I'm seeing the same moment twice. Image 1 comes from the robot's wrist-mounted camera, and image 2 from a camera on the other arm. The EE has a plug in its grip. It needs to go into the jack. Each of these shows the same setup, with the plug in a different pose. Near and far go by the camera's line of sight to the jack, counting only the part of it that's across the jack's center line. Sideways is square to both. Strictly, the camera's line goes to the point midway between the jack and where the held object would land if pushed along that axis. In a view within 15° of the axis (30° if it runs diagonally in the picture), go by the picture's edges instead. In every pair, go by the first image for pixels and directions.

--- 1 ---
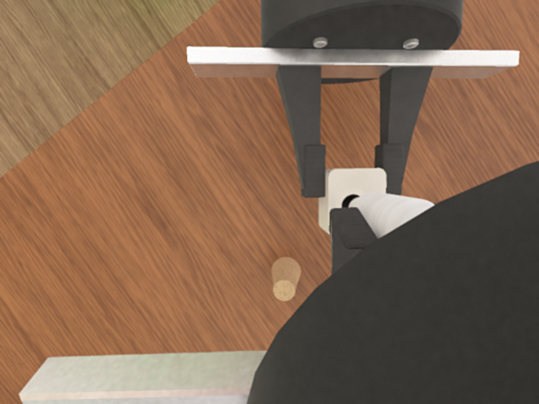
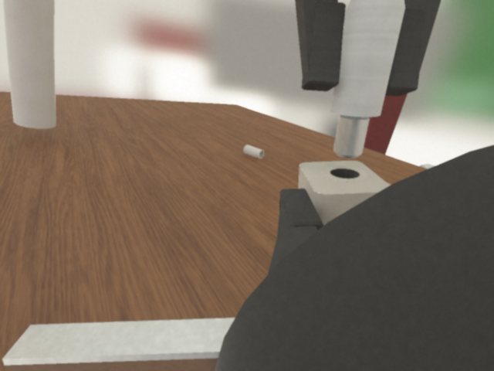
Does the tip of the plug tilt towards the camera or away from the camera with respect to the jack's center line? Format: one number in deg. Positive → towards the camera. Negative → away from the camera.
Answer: -3
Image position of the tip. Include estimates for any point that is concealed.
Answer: (359, 208)
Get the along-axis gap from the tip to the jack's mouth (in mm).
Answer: 6.4

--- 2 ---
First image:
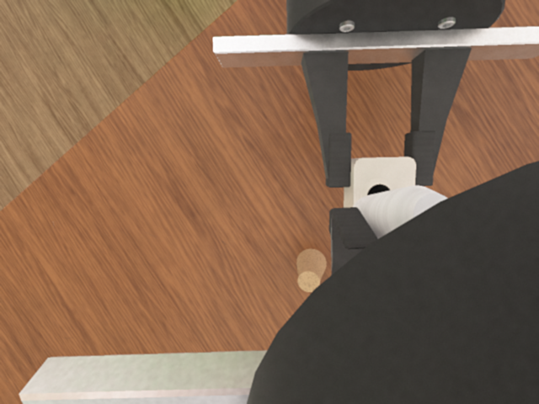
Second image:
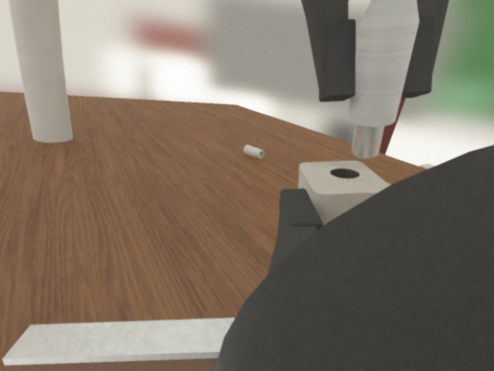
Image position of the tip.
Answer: (358, 217)
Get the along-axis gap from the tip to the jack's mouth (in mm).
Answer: 3.9

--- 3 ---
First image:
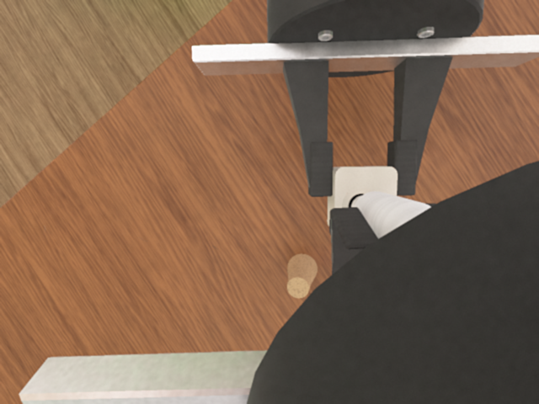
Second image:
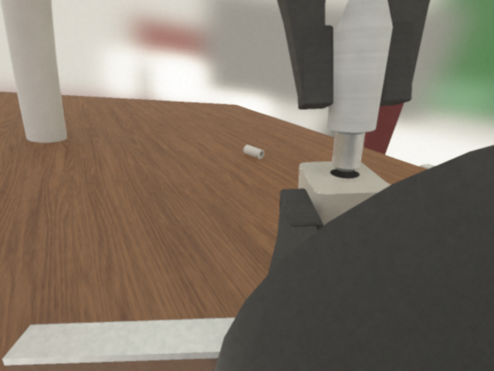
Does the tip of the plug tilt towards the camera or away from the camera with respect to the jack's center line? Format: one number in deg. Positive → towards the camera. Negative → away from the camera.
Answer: 0
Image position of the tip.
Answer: (362, 206)
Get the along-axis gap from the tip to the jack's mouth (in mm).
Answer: 1.9

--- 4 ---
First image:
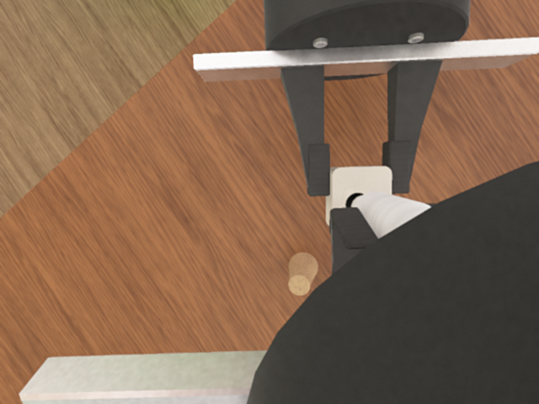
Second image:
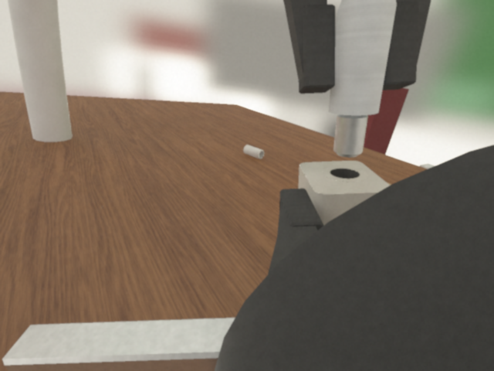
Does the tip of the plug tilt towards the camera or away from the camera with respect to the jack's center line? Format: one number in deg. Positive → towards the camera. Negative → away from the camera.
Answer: 0
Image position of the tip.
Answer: (362, 206)
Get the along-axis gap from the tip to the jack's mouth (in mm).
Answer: 6.8
